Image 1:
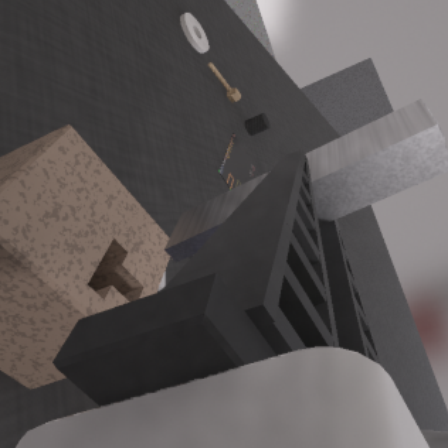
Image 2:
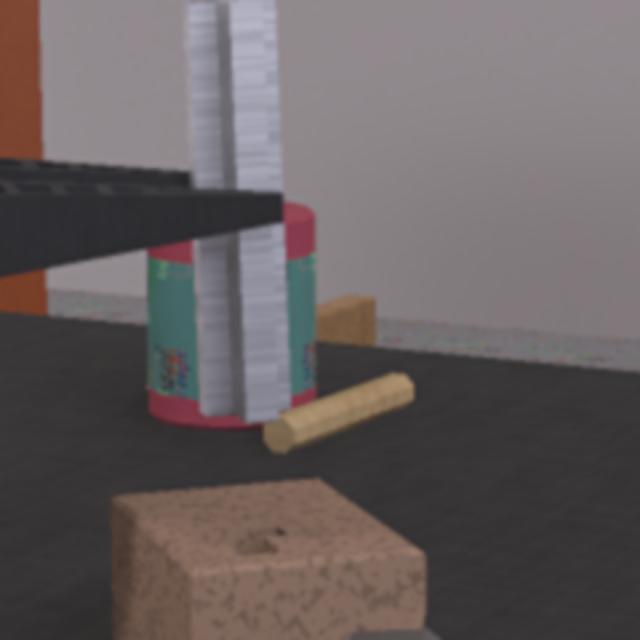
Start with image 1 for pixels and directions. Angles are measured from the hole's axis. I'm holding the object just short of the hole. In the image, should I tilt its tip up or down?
Up
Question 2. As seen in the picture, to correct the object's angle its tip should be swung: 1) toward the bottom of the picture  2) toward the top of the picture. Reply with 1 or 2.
2
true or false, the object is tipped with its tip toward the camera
false
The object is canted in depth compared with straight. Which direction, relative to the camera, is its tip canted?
Away from the camera
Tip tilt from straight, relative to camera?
2.9° away from the camera.
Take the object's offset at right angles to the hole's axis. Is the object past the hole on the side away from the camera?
Yes
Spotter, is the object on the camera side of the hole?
No
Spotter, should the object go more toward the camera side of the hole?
Yes
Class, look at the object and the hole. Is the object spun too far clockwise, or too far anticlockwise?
clockwise
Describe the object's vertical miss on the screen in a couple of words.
Too far up
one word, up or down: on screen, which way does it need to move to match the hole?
down
